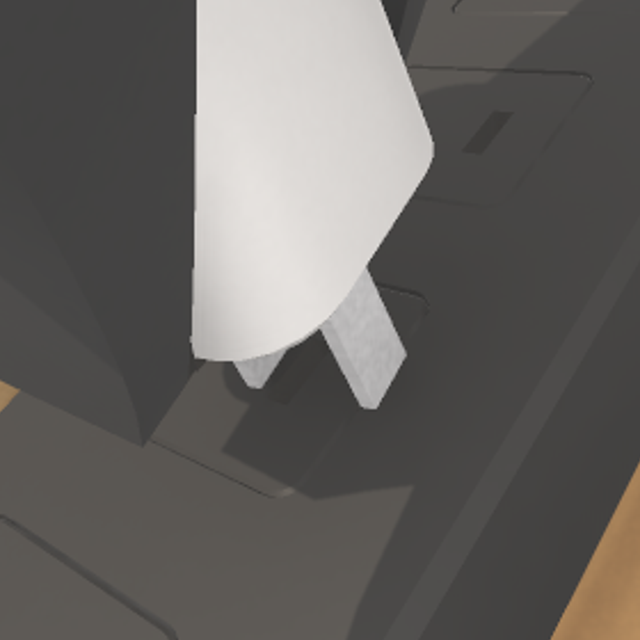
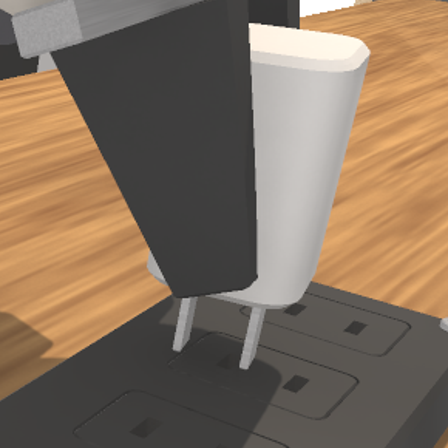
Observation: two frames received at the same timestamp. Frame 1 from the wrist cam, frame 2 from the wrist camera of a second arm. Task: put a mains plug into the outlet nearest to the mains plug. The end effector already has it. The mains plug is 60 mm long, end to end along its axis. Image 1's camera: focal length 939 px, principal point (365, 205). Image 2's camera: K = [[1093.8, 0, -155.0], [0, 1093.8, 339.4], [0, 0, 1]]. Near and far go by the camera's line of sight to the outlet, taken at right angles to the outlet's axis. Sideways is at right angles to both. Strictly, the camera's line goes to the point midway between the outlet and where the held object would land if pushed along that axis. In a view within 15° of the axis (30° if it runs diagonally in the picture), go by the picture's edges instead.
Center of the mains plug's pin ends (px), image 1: (327, 373)
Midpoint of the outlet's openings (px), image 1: (254, 354)
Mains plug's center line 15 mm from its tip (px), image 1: (261, 252)
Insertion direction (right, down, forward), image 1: [0.36, 0.74, 0.56]
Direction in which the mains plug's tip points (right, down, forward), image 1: [0.34, 0.77, 0.55]
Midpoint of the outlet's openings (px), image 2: (262, 372)
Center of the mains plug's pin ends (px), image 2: (213, 354)
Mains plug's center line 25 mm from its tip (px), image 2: (238, 233)
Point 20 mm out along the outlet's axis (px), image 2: (287, 274)
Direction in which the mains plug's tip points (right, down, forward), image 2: [-0.04, 0.89, 0.45]
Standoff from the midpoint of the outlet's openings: 0.3 mm
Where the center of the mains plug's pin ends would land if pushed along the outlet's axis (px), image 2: (212, 356)
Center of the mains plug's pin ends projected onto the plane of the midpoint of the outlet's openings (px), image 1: (328, 375)
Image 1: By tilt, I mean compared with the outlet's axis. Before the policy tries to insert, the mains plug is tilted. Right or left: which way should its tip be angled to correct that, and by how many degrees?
Right, 2 degrees
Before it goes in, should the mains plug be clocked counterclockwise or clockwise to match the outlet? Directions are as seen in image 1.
clockwise
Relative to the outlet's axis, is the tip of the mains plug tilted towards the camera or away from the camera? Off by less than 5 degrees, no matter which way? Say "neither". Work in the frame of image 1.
neither
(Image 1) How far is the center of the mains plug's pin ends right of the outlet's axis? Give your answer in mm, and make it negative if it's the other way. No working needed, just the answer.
4.8
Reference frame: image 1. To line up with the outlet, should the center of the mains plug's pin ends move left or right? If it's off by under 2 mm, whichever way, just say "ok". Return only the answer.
Left
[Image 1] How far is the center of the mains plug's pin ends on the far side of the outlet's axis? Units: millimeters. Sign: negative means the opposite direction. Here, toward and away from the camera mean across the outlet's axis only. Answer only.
-8.4
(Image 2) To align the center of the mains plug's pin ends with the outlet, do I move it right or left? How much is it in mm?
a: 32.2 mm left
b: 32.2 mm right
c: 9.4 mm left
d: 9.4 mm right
d
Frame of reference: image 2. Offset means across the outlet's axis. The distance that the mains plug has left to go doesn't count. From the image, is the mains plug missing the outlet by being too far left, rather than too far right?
Yes
